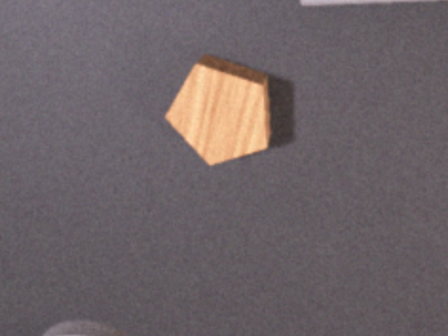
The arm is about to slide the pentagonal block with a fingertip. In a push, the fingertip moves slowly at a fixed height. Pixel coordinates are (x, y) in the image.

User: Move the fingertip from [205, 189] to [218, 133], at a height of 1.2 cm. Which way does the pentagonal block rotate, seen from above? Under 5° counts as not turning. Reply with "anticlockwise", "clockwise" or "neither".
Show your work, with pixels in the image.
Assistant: In the image, it goes mostly up.
The center of mass is at [223, 110].
The push's line passes through the center of mass.
Pushing up, through the center of mass, slides it with almost no turn.
Answer: neither
